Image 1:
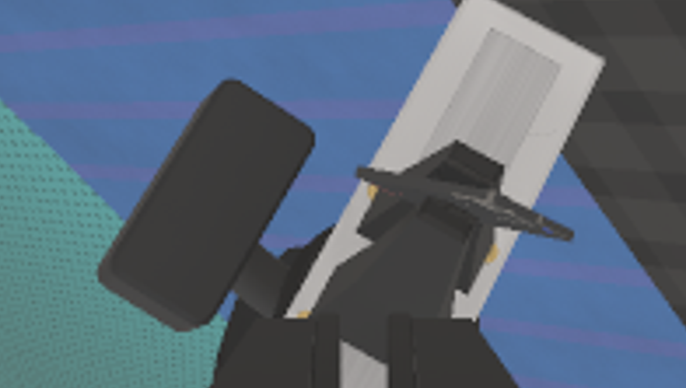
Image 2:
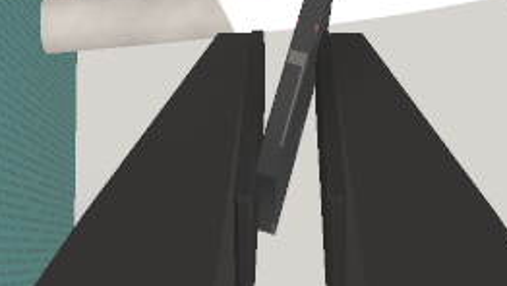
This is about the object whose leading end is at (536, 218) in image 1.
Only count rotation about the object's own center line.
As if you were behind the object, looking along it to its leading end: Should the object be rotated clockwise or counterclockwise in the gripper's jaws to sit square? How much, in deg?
counterclockwise, 15.8°
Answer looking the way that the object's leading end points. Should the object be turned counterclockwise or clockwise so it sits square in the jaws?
counterclockwise
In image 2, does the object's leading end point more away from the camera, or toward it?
away
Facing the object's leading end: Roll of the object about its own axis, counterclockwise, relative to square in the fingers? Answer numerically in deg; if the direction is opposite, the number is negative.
15.8
